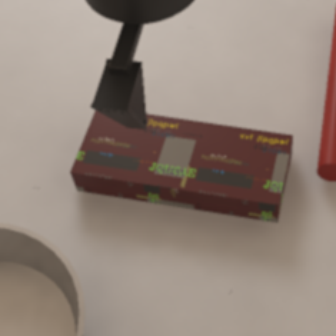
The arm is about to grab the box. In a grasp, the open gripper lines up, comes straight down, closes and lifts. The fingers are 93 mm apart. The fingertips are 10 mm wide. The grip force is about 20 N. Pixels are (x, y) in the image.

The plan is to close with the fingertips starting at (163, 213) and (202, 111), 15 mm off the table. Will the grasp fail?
No
